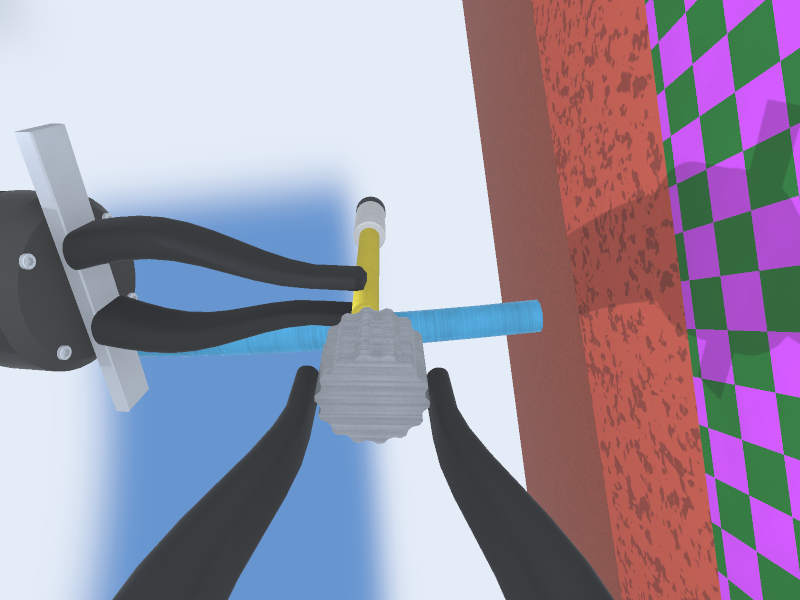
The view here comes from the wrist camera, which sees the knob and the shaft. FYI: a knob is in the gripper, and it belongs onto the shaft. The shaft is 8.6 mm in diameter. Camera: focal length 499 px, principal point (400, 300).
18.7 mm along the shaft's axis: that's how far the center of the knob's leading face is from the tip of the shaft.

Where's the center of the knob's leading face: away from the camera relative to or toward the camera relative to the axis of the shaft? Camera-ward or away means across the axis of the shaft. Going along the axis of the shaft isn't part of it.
Toward

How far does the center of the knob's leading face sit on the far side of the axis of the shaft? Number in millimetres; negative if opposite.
-1.0
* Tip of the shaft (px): (365, 317)
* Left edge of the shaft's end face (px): (351, 317)
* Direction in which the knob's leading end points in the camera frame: [-0.03, -0.49, 0.87]
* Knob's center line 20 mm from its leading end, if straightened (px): (372, 397)
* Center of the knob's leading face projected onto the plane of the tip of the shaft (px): (374, 315)
